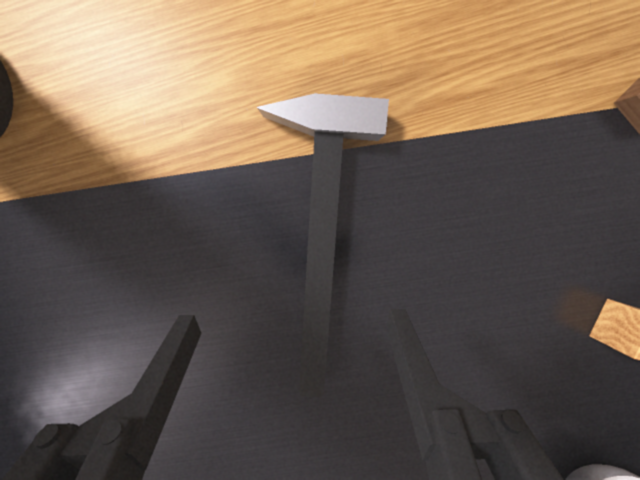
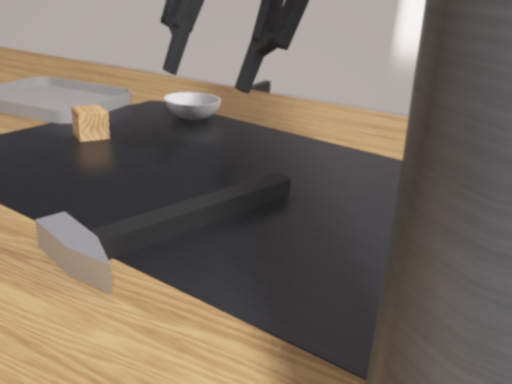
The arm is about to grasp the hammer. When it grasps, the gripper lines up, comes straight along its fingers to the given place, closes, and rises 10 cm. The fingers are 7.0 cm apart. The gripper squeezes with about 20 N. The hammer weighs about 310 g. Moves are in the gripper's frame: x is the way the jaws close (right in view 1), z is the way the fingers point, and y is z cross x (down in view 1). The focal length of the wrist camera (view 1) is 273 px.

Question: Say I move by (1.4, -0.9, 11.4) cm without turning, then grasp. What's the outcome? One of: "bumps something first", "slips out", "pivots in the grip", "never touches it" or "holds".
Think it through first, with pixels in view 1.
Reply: Open fingertips: (271, 181) and (372, 179)
Their height above the table: 2.2 cm
Way in: clear.
Between the pads: nothing. They close 0.4 cm short of it.
Answer: never touches it
